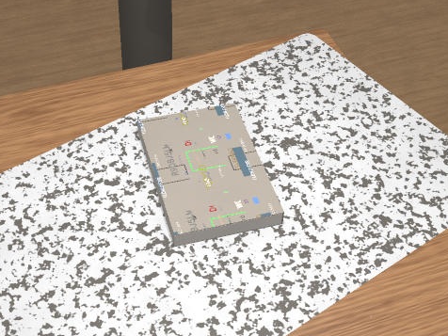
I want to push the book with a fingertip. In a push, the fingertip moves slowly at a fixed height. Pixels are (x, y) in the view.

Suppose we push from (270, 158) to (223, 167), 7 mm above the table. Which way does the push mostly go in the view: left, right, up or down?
left

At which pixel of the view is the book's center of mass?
(206, 169)

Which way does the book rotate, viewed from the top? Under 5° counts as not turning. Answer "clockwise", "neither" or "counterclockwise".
neither
